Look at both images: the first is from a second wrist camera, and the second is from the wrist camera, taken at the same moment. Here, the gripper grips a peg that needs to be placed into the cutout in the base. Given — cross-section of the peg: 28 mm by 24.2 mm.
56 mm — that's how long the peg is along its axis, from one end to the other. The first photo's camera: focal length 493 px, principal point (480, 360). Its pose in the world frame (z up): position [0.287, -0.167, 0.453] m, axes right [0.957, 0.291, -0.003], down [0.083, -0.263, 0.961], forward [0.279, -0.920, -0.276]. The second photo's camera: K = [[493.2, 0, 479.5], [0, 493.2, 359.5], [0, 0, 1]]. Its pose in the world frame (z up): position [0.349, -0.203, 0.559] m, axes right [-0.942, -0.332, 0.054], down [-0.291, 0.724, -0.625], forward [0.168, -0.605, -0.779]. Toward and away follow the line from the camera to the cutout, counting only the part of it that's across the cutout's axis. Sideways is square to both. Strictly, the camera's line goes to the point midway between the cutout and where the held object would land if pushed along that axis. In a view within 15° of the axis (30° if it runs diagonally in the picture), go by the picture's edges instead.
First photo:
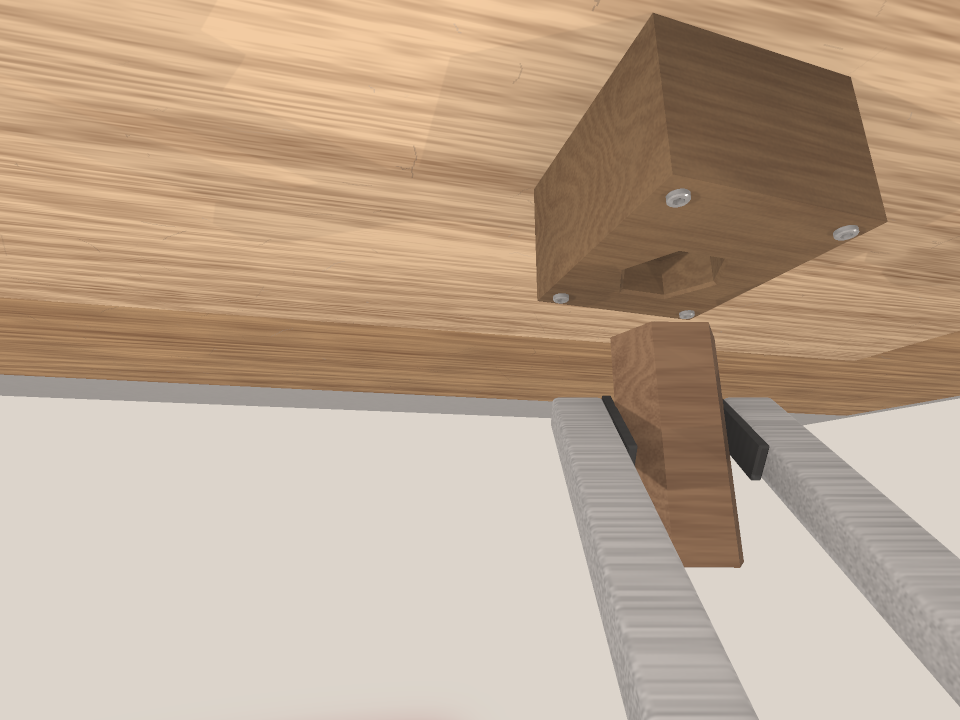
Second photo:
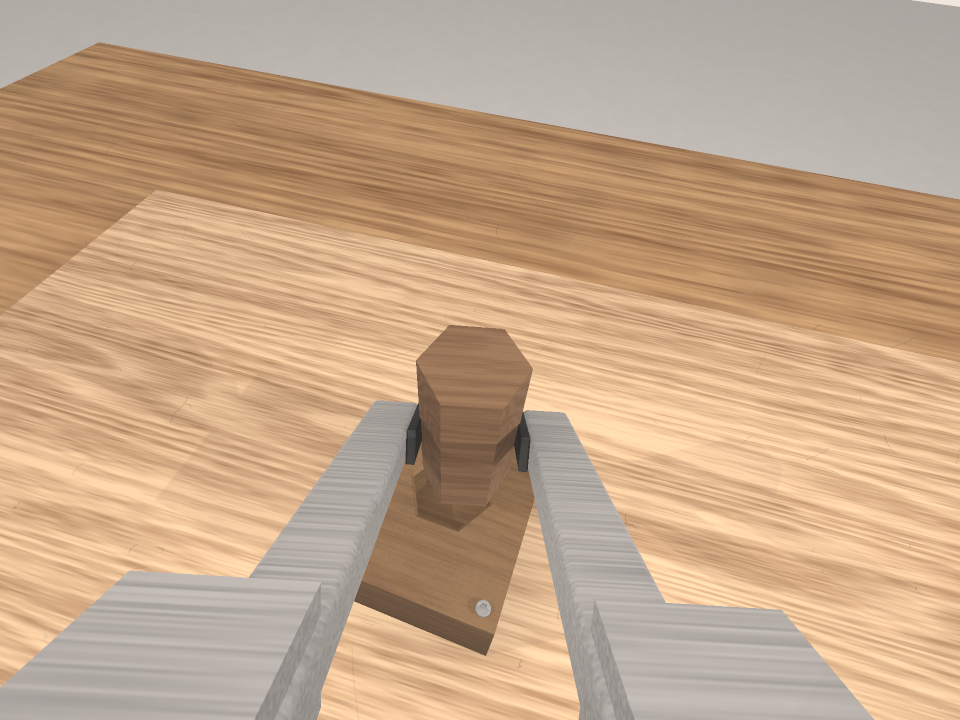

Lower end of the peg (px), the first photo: (662, 337)
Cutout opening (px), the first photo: (670, 277)
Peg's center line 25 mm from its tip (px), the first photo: (671, 431)
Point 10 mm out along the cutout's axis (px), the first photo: (674, 310)
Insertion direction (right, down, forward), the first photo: [0.00, -0.96, 0.28]
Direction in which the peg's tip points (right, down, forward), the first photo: [0.01, -0.96, 0.28]
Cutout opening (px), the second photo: (451, 488)
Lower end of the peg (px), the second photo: (465, 469)
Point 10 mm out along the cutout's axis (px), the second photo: (451, 476)
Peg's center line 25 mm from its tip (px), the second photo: (469, 430)
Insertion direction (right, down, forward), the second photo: [-0.05, 0.63, 0.78]
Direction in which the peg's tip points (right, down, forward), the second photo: [-0.06, 0.62, 0.78]
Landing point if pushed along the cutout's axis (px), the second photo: (464, 492)
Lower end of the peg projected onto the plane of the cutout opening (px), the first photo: (655, 275)
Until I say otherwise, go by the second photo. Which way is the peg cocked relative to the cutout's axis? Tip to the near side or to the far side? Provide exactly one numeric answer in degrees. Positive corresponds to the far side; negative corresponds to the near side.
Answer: 0
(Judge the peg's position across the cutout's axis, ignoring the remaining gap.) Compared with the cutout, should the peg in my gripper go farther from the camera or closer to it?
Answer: It should go farther from the camera.
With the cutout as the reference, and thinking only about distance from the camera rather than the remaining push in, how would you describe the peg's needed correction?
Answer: Further from the camera
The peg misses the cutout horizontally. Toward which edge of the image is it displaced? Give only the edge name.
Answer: right
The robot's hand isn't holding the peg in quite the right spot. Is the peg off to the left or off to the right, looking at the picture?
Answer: It's off to the right.
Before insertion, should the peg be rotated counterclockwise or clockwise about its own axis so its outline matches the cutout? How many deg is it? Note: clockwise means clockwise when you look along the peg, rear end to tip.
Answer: 17 degrees clockwise
